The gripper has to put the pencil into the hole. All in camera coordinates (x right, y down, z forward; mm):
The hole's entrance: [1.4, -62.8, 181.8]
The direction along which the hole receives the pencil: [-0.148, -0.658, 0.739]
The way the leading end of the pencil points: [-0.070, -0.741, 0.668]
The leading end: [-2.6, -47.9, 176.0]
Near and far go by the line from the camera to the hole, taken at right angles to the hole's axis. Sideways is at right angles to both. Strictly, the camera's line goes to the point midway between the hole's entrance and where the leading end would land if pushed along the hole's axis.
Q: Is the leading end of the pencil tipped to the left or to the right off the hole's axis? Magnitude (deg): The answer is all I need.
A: 6 deg right

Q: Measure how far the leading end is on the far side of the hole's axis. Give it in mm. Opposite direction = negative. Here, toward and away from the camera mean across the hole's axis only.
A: 5.2

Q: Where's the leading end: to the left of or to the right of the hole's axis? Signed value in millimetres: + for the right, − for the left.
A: -8.0

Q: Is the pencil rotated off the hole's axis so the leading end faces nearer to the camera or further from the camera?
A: nearer
